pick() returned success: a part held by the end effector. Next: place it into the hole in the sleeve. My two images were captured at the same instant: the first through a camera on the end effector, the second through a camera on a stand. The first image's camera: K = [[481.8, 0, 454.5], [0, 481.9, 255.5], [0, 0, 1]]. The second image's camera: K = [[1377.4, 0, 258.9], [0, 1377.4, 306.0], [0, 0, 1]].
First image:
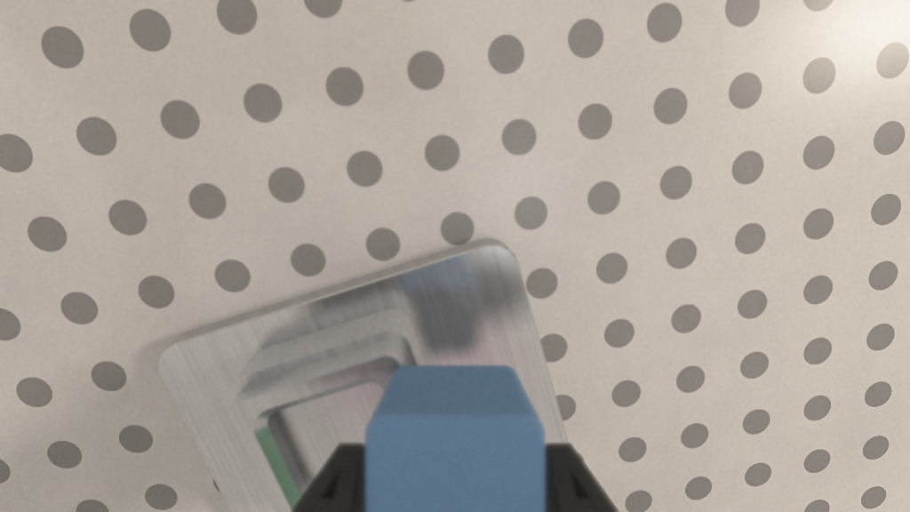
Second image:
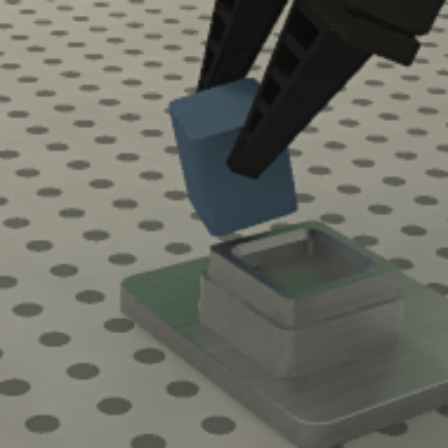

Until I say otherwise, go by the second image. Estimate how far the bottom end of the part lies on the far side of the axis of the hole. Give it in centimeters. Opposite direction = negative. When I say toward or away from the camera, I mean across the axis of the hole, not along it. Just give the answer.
1.78
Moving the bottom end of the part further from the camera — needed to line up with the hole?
no
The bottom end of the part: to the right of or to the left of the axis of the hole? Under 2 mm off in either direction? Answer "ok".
left
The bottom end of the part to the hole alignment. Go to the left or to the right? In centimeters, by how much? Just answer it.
right, 1.59 cm
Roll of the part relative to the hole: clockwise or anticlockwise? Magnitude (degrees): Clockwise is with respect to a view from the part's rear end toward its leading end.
clockwise, 17°
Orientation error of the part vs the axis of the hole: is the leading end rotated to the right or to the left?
right
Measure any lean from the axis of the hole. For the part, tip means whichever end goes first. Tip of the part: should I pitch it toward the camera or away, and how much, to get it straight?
Toward, 9°
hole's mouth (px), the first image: [340, 453]
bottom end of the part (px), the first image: [455, 427]
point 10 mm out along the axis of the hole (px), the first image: [332, 489]
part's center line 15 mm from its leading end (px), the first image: [455, 462]
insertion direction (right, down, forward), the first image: [-0.08, -0.25, 0.96]
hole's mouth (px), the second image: [303, 257]
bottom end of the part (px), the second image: [242, 203]
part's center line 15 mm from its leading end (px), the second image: [232, 152]
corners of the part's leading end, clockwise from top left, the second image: [186, 196], [270, 170], [301, 211], [213, 239]
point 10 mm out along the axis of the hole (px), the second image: [306, 219]
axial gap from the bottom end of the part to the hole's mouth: 0.56 cm
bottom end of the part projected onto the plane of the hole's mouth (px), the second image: [241, 224]
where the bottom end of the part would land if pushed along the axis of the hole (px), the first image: [452, 410]
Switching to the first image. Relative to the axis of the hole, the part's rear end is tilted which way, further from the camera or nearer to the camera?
nearer
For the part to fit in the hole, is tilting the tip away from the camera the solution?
No
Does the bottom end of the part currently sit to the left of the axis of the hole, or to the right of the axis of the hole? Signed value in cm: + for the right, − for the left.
2.16
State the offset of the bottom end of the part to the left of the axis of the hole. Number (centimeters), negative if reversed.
-2.16
